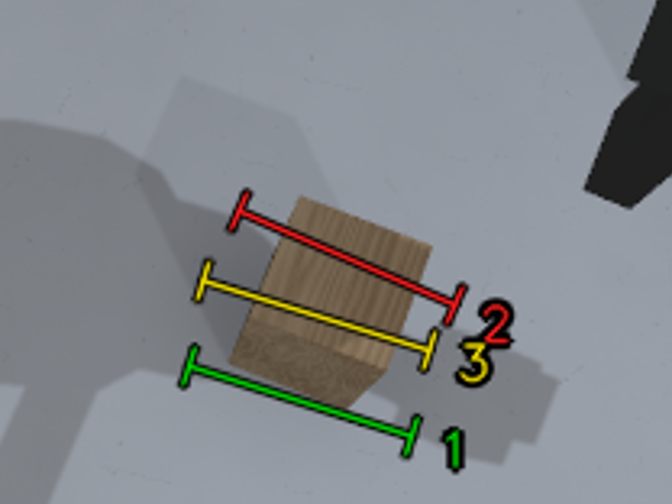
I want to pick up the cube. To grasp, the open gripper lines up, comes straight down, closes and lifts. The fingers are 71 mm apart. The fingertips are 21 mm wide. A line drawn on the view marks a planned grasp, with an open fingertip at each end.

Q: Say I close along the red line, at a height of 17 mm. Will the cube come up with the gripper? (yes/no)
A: yes
